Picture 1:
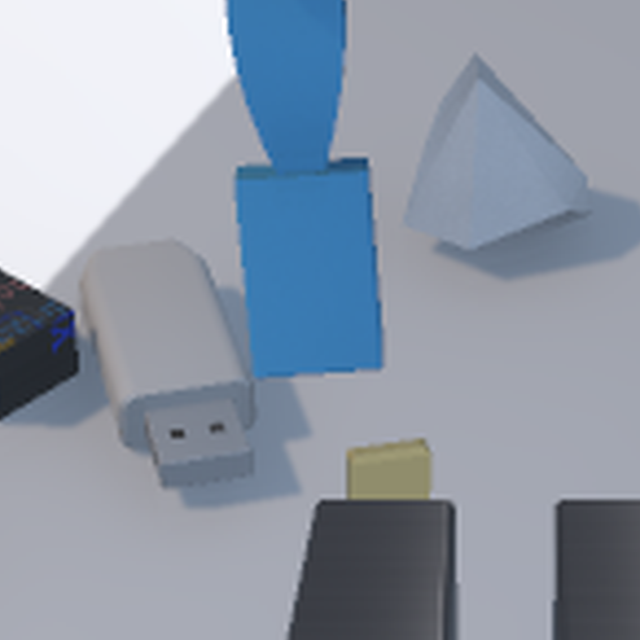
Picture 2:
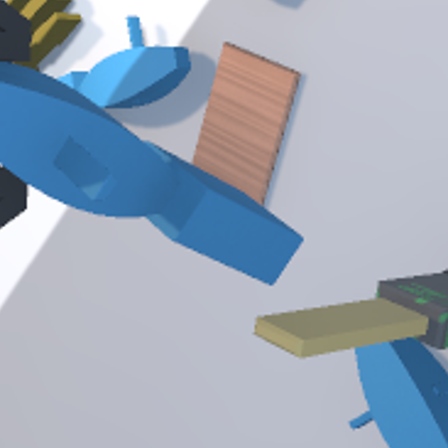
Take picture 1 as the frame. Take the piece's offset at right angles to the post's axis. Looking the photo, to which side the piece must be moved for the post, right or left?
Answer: Right

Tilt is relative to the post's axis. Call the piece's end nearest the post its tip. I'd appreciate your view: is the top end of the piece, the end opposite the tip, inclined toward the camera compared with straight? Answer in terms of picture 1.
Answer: No

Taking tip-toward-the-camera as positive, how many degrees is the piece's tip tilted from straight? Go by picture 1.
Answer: 20 degrees

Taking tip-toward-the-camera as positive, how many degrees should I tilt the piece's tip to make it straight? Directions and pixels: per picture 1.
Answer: -20 degrees

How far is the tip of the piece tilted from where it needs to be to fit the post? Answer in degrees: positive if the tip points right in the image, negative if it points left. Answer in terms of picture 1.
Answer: +5°

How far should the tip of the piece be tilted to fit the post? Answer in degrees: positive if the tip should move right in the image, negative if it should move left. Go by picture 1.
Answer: -5°

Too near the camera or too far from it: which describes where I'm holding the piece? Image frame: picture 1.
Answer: Too far from it.

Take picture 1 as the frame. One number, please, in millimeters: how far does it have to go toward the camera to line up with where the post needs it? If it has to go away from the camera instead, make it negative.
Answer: +11 mm

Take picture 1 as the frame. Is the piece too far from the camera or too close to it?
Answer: Too far from the camera, by 11 mm.
